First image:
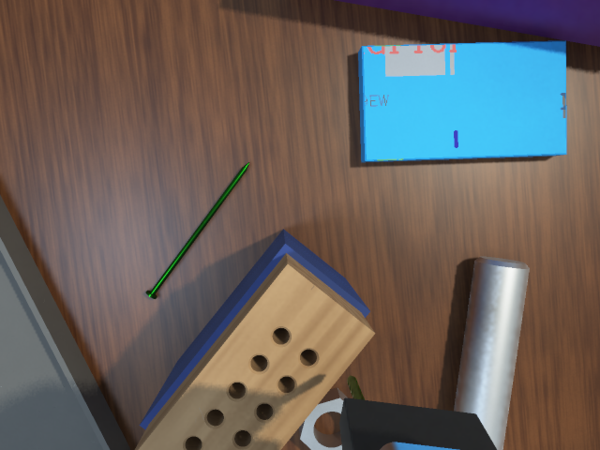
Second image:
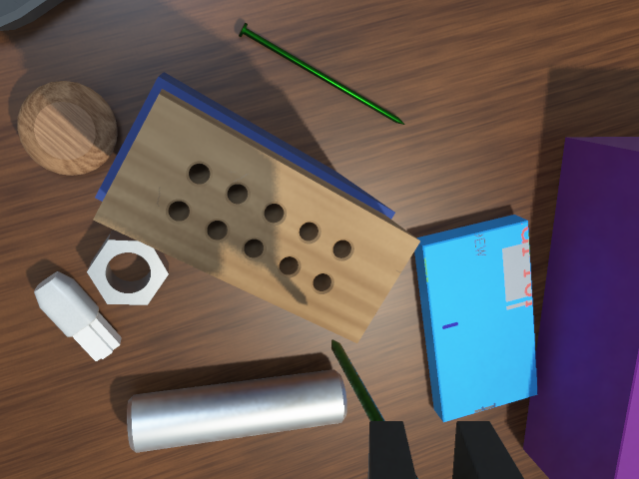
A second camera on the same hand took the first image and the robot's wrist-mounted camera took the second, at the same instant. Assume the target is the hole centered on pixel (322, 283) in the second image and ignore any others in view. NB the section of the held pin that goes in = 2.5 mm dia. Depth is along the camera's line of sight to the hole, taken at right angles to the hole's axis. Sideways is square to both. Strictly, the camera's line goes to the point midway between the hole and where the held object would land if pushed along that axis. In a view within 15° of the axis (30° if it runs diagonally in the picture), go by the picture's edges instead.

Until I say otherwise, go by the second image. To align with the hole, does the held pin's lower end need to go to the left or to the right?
Right

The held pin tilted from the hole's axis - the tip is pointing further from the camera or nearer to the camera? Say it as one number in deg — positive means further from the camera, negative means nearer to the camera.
0

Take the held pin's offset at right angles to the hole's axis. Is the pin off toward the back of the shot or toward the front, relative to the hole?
Toward the back
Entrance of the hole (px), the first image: (308, 358)
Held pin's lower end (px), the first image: (349, 375)
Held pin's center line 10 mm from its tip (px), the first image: (355, 389)
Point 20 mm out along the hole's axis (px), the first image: (312, 382)
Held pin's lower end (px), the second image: (332, 340)
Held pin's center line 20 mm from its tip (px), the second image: (355, 381)
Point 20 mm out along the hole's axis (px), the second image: (343, 314)
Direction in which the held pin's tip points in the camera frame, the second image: [-0.22, -0.28, 0.93]
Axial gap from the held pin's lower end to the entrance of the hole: 11.1 mm
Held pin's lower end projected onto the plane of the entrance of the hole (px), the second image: (322, 321)
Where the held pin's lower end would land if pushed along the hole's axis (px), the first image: (345, 363)
